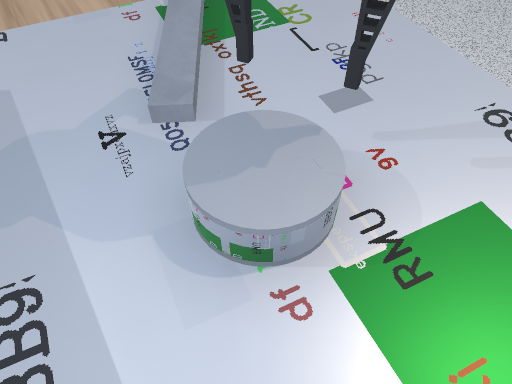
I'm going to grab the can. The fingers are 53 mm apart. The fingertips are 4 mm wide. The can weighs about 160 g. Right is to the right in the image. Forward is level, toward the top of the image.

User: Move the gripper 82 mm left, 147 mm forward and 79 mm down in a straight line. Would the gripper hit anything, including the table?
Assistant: Yes
